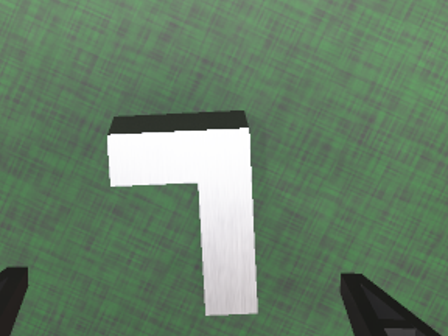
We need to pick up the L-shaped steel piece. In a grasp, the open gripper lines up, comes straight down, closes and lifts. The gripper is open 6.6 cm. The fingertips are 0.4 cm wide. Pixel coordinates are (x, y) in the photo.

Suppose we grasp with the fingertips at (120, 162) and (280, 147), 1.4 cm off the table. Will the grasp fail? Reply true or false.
true
